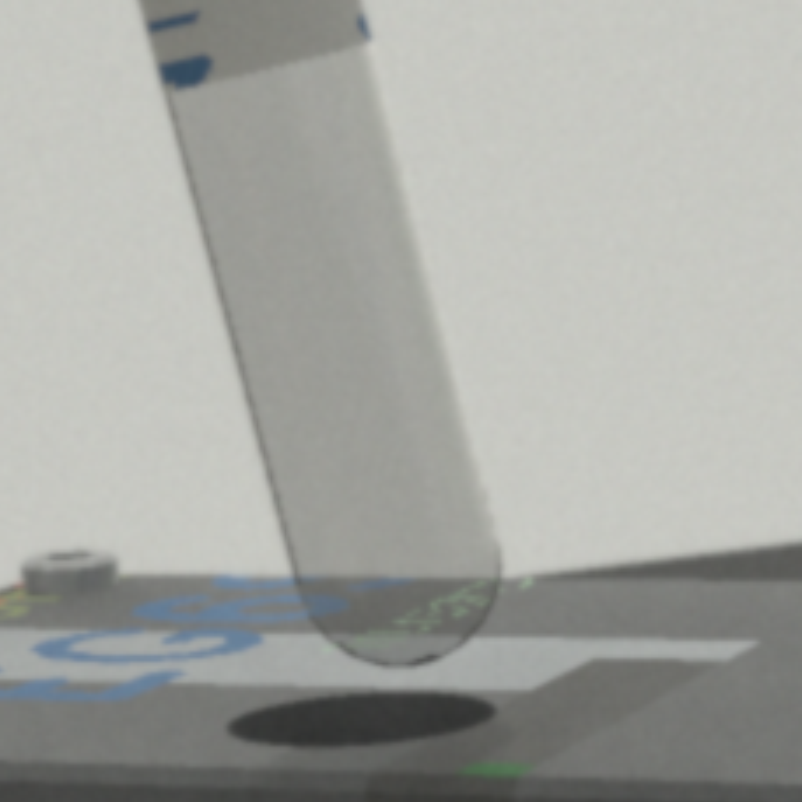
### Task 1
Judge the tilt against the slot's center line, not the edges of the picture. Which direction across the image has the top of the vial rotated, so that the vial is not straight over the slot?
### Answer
Left
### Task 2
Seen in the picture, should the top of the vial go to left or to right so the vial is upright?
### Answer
right
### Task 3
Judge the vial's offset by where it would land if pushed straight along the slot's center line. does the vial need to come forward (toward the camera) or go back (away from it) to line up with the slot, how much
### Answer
back, 1.9 mm
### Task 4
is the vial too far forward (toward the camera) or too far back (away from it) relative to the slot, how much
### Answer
too far forward, 1.9 mm
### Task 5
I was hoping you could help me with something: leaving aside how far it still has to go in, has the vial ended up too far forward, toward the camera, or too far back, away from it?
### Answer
forward
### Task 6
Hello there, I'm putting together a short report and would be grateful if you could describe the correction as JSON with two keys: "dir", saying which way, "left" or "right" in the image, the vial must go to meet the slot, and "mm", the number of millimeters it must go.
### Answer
{"dir": "left", "mm": 3.7}
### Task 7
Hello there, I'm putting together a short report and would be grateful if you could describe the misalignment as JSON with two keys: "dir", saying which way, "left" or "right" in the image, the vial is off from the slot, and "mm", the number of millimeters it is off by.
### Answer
{"dir": "right", "mm": 3.7}
